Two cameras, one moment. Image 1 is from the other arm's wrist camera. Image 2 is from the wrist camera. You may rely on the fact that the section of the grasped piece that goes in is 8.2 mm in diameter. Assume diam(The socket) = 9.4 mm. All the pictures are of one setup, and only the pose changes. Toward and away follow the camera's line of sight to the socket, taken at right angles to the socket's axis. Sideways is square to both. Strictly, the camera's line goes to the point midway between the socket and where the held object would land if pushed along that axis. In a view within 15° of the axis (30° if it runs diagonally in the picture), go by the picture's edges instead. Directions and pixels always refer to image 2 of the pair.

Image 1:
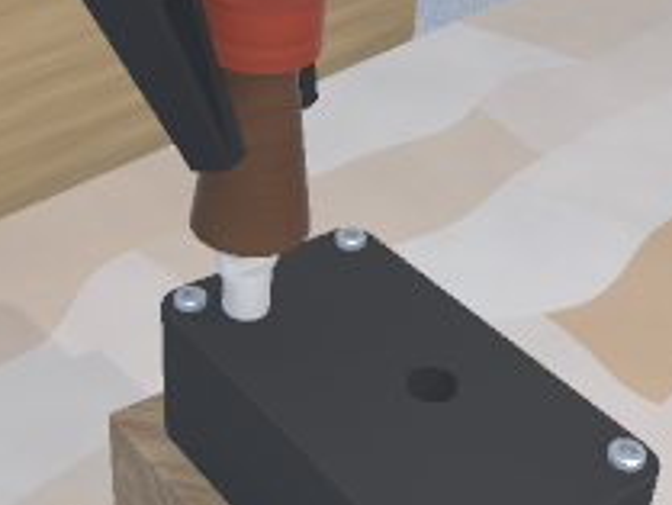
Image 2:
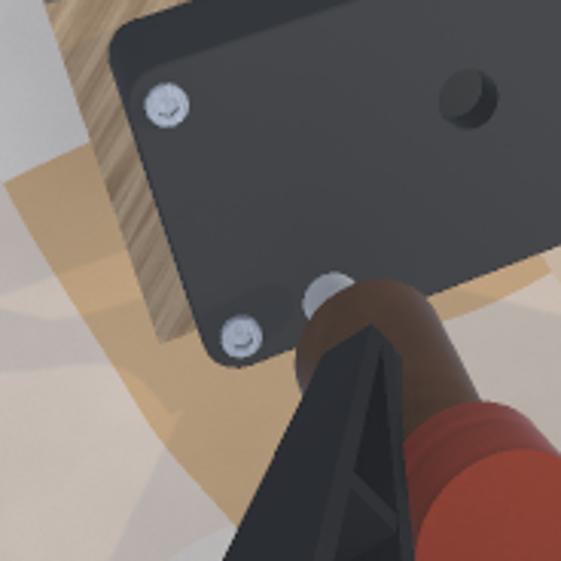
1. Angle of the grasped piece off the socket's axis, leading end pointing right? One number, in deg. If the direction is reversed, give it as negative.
-2.5
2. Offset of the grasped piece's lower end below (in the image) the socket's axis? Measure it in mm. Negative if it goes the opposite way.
+25.9
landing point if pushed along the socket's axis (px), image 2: [320, 282]
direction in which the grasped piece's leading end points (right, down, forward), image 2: [-0.32, -0.16, 0.93]

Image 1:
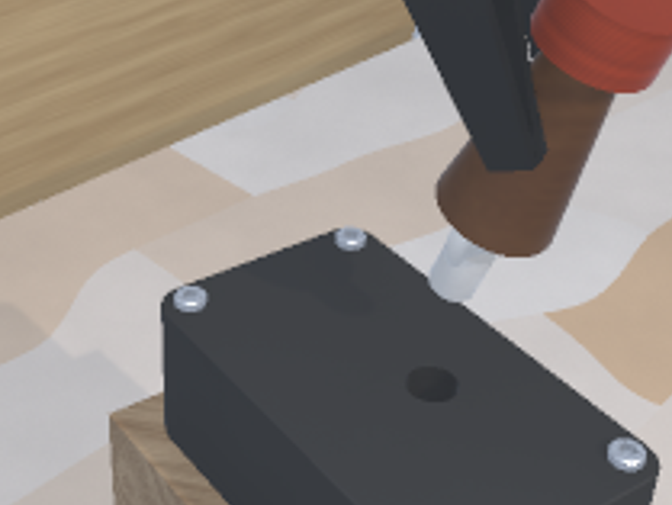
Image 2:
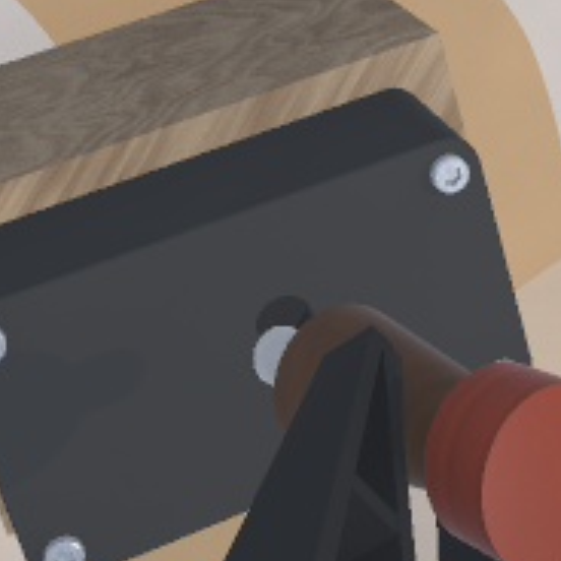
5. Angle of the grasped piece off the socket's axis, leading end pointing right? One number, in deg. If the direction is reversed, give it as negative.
-19.1
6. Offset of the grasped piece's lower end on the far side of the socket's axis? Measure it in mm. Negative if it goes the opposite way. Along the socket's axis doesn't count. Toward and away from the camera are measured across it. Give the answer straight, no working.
-5.3
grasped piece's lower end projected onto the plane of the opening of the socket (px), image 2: [255, 304]
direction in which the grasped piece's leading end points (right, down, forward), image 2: [-0.52, 0.03, 0.85]
